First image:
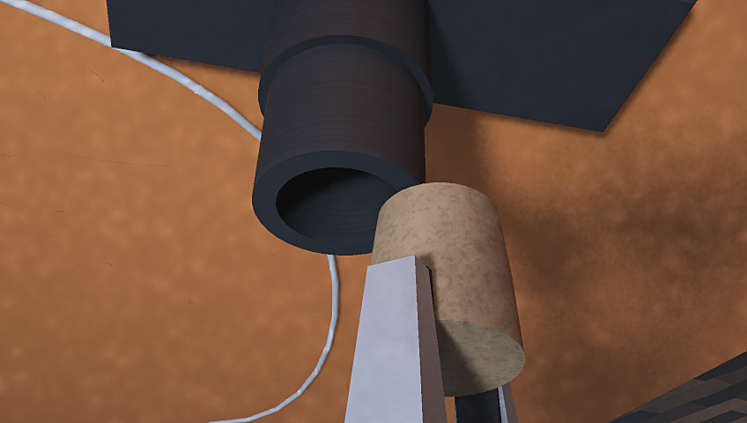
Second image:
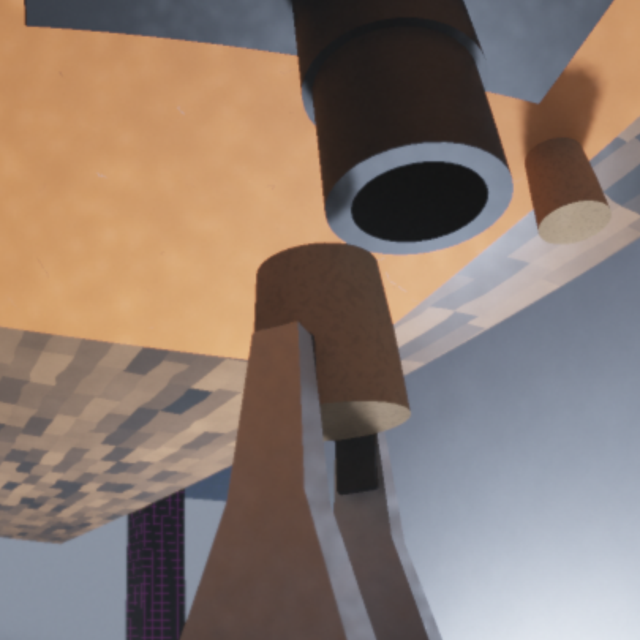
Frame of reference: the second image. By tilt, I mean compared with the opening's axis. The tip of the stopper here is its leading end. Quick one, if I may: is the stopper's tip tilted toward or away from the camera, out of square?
Toward

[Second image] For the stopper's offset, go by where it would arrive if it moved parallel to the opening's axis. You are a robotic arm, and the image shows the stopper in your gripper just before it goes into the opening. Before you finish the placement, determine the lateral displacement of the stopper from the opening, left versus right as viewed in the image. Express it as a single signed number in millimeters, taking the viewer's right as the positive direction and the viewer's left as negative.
-18.8 mm

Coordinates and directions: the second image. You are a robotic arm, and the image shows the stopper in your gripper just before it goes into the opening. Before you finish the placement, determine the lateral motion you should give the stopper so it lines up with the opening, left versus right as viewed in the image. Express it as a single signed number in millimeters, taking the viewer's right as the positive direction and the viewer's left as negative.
+18.8 mm

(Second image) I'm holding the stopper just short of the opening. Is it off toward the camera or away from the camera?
It's off away from the camera.
